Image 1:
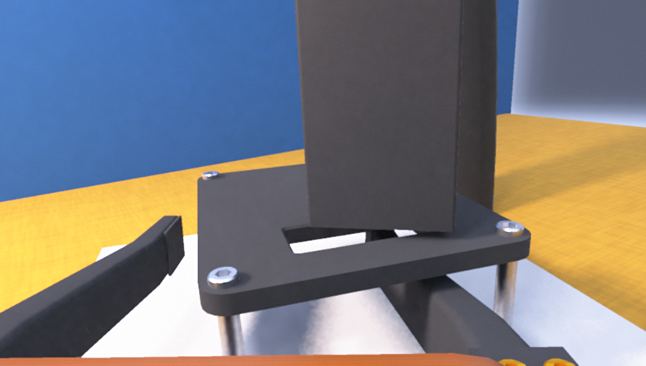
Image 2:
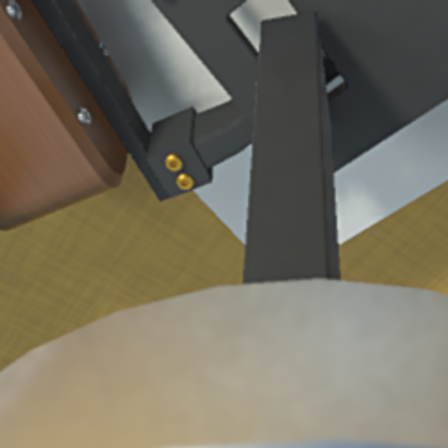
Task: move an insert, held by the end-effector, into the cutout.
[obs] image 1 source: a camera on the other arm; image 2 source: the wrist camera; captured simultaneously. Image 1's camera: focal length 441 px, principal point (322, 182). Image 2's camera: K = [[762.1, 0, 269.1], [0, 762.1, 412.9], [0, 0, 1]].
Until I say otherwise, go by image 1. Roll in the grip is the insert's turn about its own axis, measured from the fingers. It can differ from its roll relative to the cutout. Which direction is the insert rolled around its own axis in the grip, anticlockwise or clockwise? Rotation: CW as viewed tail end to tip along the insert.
anticlockwise
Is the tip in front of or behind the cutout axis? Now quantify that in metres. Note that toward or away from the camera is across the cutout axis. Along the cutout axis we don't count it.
behind, 0.0008 m
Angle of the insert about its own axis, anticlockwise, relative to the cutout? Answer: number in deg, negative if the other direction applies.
-28
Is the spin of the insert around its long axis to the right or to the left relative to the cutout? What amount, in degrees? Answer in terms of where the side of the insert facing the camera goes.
left, 28°
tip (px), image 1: (381, 217)
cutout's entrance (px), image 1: (356, 229)
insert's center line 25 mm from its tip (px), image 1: (380, 124)
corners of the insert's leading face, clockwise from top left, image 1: (321, 206), (451, 209), (455, 232), (308, 226)
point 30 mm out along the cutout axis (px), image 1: (353, 116)
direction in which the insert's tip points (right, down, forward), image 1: [0.05, 0.96, 0.28]
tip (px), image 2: (297, 79)
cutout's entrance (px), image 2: (288, 53)
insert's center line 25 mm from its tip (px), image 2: (298, 120)
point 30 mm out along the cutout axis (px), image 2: (288, 102)
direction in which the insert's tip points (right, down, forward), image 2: [0.02, -0.75, 0.66]
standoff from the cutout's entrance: 0.0028 m
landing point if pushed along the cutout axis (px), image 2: (297, 74)
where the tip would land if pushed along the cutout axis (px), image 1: (382, 227)
